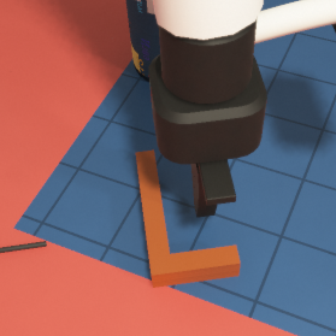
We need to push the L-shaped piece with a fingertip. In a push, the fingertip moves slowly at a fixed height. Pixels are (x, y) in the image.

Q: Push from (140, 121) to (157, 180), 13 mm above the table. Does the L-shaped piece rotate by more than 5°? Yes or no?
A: No
